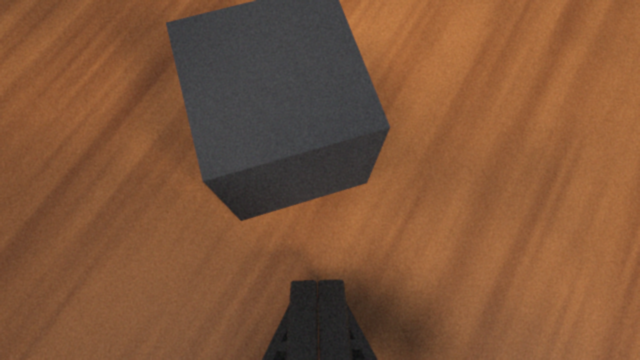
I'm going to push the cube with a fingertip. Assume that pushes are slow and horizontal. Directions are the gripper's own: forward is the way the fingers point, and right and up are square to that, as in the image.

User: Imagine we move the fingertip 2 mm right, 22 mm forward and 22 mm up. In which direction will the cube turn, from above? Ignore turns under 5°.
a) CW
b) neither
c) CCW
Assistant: c

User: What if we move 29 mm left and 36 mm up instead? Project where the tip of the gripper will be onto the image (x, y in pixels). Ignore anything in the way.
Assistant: (158, 163)

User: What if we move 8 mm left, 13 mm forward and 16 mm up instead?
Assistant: (282, 211)
